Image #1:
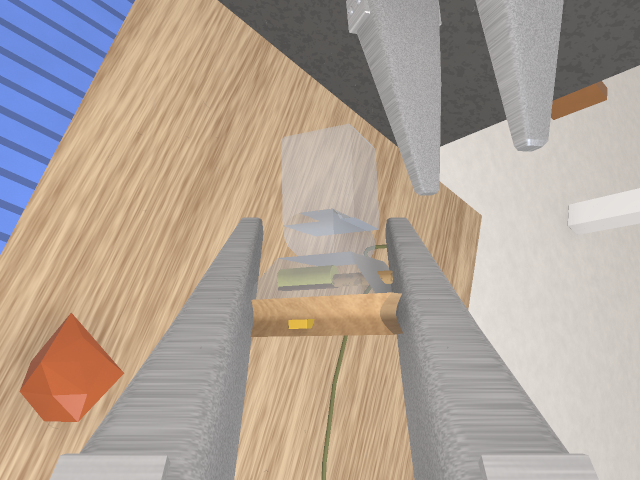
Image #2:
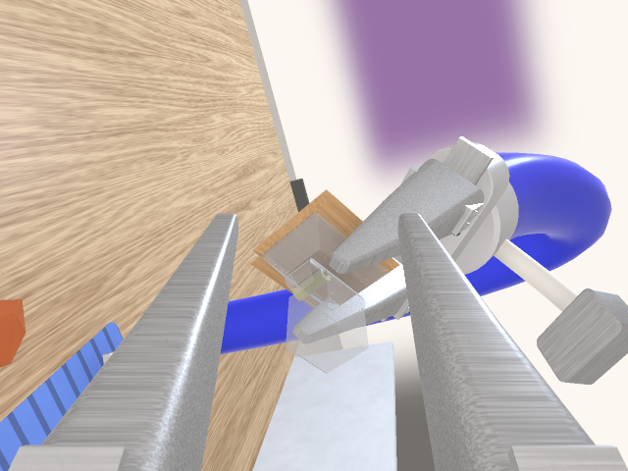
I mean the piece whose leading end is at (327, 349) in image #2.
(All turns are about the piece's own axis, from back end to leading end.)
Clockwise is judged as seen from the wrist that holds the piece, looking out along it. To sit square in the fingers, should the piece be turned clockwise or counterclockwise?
Clockwise
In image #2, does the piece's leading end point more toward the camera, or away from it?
Toward
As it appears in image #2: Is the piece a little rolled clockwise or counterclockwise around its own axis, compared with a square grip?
Clockwise
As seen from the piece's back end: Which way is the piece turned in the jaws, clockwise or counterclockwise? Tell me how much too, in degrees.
Counterclockwise, 24°
